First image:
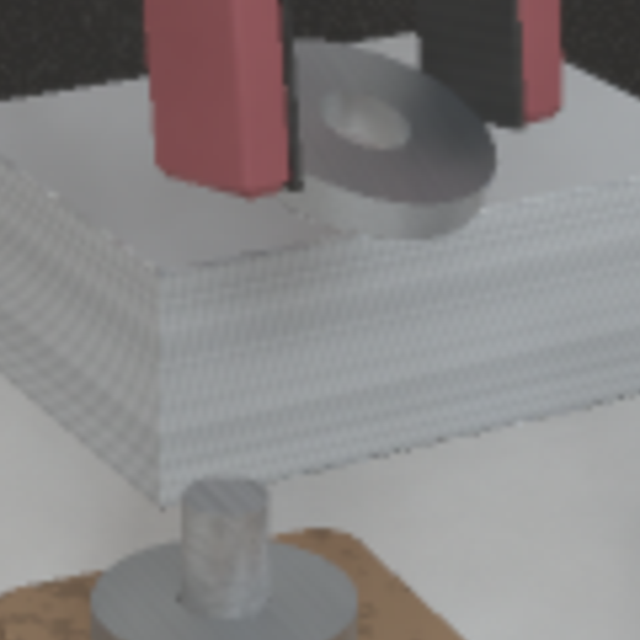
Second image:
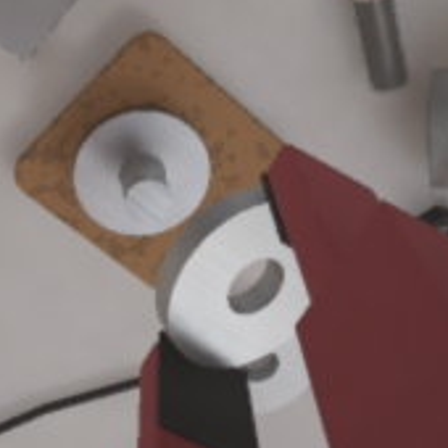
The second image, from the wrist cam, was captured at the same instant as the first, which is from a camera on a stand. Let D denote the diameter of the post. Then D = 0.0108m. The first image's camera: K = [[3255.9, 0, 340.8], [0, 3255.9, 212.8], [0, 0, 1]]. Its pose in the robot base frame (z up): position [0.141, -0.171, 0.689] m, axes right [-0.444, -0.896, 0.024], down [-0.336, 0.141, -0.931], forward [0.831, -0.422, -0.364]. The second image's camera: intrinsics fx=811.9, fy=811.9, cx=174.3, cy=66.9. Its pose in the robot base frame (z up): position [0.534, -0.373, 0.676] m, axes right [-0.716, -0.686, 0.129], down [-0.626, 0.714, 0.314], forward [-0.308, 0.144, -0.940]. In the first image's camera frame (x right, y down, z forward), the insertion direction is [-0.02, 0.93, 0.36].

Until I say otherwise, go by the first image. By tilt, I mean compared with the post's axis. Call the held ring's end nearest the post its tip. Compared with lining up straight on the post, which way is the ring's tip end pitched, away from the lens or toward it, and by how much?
Away from the lens, 12°

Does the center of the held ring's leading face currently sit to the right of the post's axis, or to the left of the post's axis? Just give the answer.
Right

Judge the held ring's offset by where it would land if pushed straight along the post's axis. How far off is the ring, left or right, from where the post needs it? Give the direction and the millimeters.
14.1 mm right

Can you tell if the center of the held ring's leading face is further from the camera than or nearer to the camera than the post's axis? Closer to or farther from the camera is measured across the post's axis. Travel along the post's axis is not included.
Further

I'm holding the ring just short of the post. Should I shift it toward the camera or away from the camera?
I should shift it toward the camera.

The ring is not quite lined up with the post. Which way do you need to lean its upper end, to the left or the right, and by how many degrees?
To the left, 16°

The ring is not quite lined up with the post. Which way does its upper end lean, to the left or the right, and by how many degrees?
To the right, 16°
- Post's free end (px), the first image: (226, 495)
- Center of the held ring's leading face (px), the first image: (350, 157)
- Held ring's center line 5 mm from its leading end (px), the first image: (363, 123)
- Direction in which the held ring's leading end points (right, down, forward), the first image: [-0.30, 0.79, 0.53]
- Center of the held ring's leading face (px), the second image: (239, 268)
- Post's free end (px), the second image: (148, 202)
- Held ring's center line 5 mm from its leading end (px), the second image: (254, 285)
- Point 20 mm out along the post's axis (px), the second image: (158, 249)
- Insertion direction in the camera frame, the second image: [-0.13, -0.31, 0.94]
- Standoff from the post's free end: 0.0426 m
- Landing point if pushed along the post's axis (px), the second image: (200, 163)
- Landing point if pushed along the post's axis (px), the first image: (341, 482)

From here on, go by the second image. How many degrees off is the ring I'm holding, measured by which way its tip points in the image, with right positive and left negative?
-17°
